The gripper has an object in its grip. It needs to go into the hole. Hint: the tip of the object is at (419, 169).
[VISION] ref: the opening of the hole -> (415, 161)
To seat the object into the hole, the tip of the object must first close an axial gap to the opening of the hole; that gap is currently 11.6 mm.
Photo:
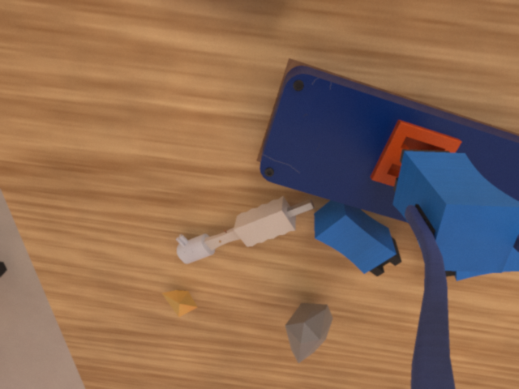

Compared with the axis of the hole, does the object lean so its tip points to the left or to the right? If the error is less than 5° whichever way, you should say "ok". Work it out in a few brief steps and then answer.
Tip at (419, 169)
50 mm back along its center line: (472, 236)
If it were straight, that would be at (472, 236)
The difference has a component of 0.3 px to the right
At about 3.34 px/mm, that's 0.3 / 3.34 = 0.1 mm
Its tail end leans asin(0.1 / 50) = 0° that way
Answer: ok
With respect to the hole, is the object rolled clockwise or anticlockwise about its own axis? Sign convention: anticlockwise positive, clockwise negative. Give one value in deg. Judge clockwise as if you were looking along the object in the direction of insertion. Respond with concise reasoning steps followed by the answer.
Across its tip, its midline runs from (398, 169) to (440, 170)
Matched to the hole, that would run from (400, 164) to (438, 175)
So it's rolled about 16° anticlockwise
Answer: 16
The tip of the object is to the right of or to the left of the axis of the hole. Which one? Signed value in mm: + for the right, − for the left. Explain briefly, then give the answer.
Tip at (419, 169), hole at (415, 161)
Gap along the axis ≈ 11.6 mm
Pushed straight in, it lands at (411, 159)
Its miss has a component of 4.8 px to the left
Scale that way ≈ 2.21 px/mm
Offset = 4.8 / 2.21 = 2.2 mm
Answer: -2.2
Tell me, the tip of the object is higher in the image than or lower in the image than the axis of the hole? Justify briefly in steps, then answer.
Tip at (419, 169), hole at (415, 161)
Gap along the axis ≈ 11.6 mm
Pushed straight in, it lands at (411, 159)
Its miss has a component of 2.1 px toward the top of the picture
Scale that way ≈ 2.06 px/mm
Offset = 2.1 / 2.06 = 1.0 mm
Answer: higher
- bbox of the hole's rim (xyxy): [388, 136, 443, 185]
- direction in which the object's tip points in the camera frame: [0.05, -0.47, 0.88]
